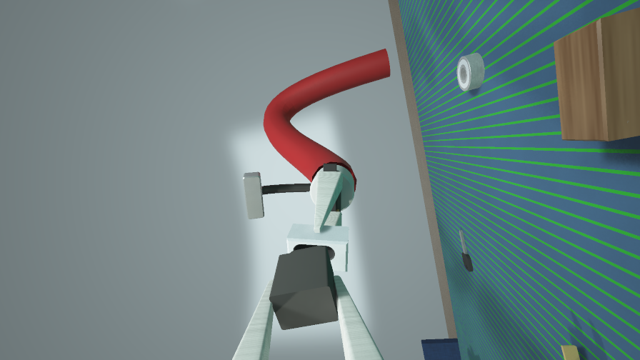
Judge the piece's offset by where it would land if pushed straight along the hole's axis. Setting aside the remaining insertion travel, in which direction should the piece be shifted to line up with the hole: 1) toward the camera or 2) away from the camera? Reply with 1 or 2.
2
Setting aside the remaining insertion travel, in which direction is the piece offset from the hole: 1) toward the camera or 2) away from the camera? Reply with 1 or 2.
1
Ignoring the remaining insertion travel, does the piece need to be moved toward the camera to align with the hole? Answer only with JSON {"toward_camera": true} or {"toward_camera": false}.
{"toward_camera": false}
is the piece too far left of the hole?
yes
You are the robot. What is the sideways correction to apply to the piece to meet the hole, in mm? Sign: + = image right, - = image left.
+4.6 mm
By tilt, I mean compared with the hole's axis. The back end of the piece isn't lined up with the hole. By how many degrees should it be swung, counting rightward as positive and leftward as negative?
-8°
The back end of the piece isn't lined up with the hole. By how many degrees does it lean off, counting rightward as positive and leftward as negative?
+8°
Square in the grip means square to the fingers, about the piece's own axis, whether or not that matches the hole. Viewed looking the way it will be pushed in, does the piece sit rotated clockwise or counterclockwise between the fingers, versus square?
counterclockwise
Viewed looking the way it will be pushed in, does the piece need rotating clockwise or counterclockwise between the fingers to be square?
clockwise
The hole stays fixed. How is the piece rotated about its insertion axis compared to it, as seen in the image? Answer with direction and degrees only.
counterclockwise 12 degrees
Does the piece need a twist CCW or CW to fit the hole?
It needs a 12° twist CW.
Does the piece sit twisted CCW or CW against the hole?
It sits twisted 12° CCW.
